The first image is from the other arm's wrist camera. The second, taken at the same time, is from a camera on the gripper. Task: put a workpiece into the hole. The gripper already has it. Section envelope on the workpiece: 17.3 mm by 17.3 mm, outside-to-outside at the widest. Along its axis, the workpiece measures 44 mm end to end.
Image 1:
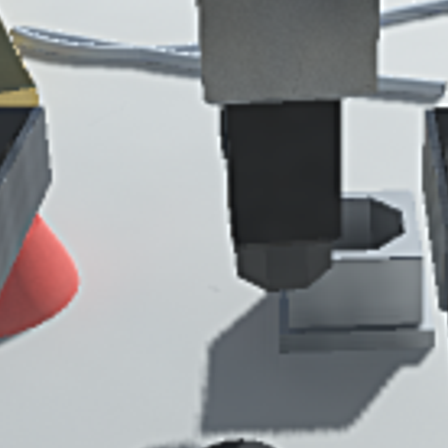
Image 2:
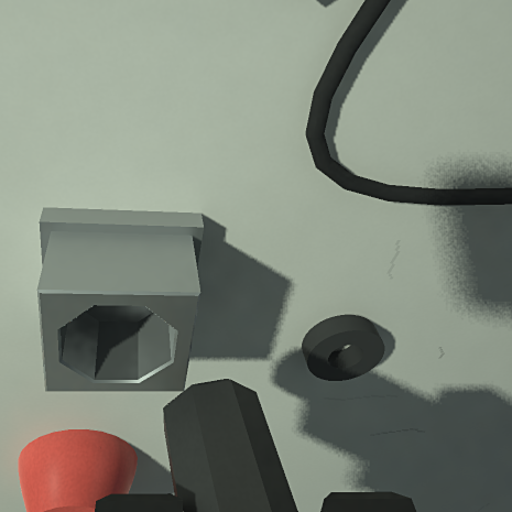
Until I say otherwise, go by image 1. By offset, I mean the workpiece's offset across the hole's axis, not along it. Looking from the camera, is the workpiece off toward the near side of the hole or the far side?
Near side

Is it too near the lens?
Yes

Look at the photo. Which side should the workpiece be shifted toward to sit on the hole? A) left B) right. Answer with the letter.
B

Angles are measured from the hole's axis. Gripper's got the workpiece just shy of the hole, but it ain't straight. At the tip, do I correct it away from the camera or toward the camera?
Toward

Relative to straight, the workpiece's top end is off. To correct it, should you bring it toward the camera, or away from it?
away

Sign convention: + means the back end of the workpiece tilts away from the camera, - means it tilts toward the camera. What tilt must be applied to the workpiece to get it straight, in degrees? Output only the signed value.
+6.3
